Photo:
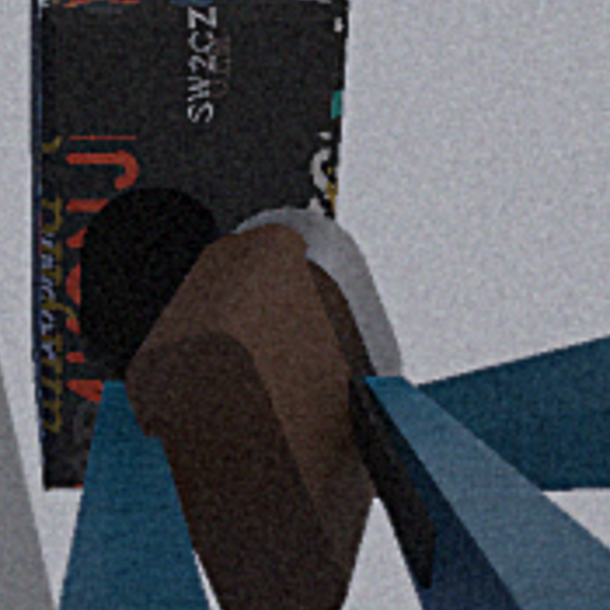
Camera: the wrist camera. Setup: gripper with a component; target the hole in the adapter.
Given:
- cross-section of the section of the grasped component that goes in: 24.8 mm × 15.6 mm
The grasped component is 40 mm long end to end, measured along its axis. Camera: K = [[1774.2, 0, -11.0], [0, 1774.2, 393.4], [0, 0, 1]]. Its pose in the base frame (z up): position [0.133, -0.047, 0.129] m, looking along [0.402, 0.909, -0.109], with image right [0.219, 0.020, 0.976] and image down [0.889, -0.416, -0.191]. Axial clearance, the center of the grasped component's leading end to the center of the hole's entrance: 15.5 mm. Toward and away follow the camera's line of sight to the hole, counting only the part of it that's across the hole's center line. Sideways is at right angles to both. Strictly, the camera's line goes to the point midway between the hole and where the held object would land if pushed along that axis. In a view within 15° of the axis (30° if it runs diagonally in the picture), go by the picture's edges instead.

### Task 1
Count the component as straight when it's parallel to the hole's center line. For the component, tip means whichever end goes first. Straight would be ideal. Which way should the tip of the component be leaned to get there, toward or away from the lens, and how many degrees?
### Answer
Toward the lens, 8°
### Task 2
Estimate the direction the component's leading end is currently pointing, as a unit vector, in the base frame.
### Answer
[0.08, 0.96, 0.28]
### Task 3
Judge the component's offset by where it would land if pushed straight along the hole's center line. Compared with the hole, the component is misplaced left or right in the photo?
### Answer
Right
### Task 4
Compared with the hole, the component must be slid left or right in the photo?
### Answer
Left
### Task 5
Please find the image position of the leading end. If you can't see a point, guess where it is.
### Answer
(309,319)
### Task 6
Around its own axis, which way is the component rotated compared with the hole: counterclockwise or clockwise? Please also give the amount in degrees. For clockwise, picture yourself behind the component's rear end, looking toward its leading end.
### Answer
24 degrees counterclockwise
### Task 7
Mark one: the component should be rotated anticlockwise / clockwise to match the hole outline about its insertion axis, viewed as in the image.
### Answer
clockwise
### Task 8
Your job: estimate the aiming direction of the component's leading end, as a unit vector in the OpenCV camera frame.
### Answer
[0.31, -0.38, 0.87]
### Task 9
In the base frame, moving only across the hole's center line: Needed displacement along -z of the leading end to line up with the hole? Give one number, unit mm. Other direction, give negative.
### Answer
14.8
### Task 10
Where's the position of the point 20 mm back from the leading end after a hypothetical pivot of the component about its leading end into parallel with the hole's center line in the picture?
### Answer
(348,401)
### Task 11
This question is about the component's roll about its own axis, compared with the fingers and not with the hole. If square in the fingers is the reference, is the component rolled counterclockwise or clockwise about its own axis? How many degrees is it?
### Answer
24 degrees counterclockwise
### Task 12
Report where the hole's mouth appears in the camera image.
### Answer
(151,295)
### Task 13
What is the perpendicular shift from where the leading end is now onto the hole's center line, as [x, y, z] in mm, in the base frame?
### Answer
[0.1, -0.5, -14.8]
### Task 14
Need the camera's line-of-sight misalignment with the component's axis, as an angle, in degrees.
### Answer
22
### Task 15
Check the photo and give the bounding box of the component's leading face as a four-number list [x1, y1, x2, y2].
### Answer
[221, 211, 399, 423]
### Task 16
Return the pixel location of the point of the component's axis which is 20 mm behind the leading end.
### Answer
(276,394)
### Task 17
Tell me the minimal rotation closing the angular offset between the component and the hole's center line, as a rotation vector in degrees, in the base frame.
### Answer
[-18, 0, 5]
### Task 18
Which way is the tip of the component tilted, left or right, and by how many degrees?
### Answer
Right, 17 degrees
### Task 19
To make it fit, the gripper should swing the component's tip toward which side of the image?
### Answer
Left
